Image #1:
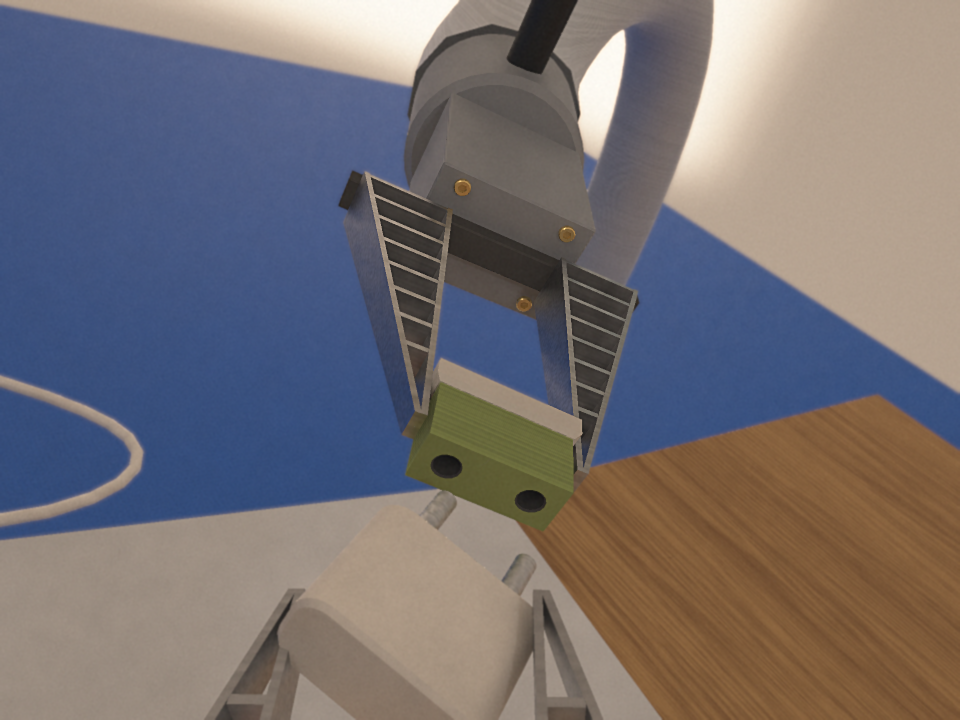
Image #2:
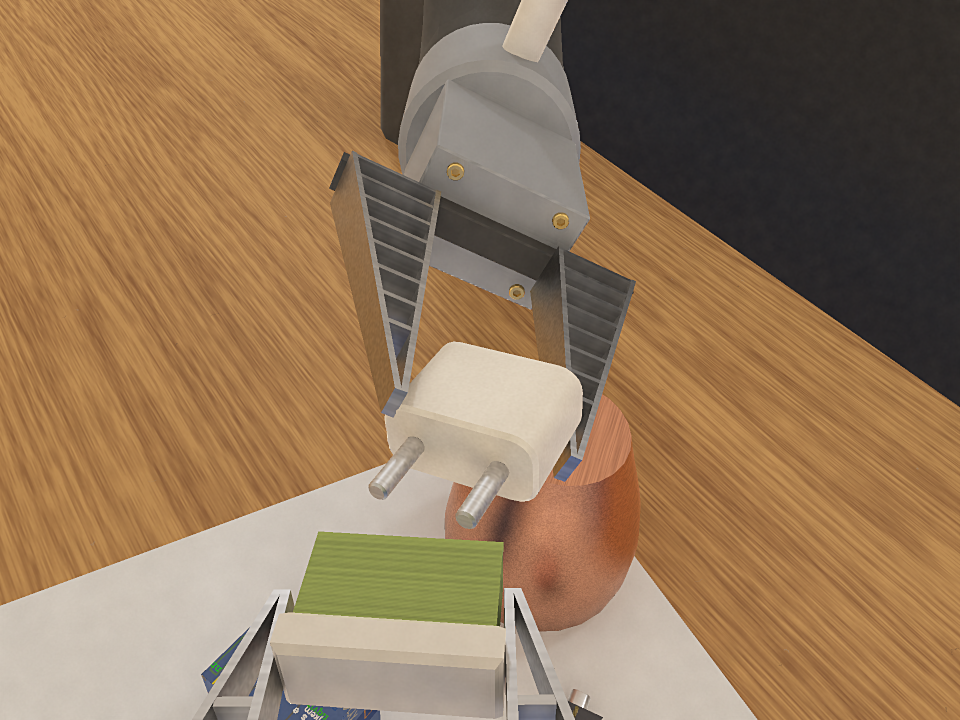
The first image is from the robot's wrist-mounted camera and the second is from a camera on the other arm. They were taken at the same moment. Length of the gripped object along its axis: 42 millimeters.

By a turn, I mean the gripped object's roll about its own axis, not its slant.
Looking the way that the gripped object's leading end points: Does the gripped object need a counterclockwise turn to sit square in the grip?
Yes

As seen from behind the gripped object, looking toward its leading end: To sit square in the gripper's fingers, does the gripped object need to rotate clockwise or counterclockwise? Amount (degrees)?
31.5° counterclockwise

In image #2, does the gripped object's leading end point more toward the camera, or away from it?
Toward

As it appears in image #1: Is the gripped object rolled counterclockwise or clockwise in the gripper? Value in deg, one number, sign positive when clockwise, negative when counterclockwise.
31.5

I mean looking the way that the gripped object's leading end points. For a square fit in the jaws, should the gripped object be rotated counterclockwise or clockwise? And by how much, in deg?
31.5° counterclockwise
